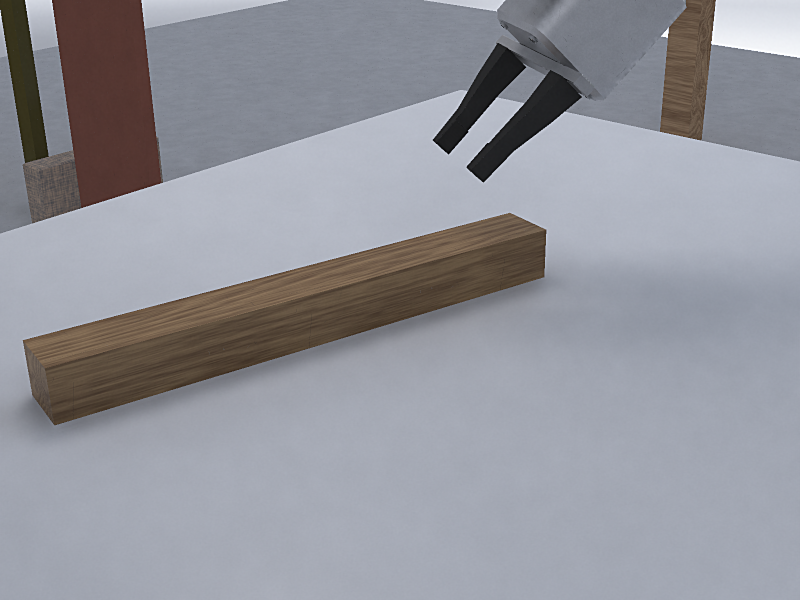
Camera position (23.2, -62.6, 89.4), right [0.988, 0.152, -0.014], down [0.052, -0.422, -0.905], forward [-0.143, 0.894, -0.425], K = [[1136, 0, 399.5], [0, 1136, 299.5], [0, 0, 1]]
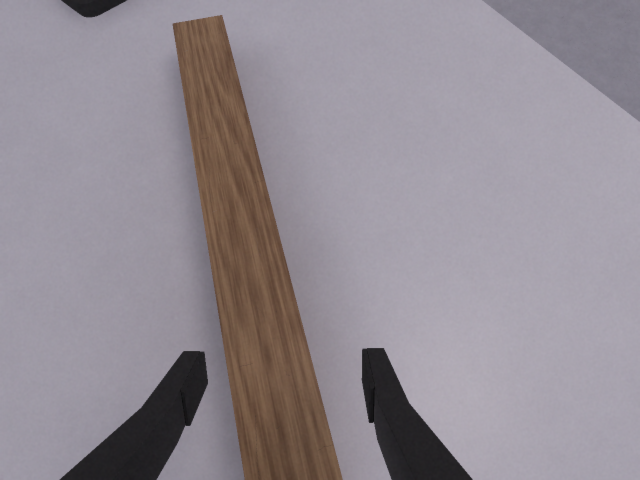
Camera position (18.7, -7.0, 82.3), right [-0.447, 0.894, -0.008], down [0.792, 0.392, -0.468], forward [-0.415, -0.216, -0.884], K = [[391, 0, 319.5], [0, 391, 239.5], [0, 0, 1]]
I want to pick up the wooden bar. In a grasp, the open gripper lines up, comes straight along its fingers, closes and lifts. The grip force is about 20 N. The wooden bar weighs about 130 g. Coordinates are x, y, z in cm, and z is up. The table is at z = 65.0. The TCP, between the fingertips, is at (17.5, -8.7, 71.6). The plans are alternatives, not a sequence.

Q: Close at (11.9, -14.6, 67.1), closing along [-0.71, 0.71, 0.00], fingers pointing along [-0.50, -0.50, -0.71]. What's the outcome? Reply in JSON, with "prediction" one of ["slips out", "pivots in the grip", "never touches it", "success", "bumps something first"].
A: {"prediction": "success"}

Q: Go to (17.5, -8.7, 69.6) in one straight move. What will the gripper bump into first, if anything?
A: Nothing

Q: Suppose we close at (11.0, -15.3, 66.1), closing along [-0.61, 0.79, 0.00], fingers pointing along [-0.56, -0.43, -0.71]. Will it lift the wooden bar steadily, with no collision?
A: Yes.

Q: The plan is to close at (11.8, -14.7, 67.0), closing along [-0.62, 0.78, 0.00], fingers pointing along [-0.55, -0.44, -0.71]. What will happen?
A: It's held firmly, and lifts cleanly.

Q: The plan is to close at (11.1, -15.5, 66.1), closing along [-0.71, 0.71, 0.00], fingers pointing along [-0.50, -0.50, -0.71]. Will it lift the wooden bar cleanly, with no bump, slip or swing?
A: Yes.

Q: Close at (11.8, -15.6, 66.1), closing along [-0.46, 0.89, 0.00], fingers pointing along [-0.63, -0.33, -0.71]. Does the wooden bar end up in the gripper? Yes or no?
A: No

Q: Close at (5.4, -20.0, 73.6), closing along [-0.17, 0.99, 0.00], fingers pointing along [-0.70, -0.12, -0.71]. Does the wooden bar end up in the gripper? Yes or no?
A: No

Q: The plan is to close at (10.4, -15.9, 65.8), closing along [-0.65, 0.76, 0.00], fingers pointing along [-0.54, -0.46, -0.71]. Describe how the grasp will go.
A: It's held firmly, and lifts cleanly.
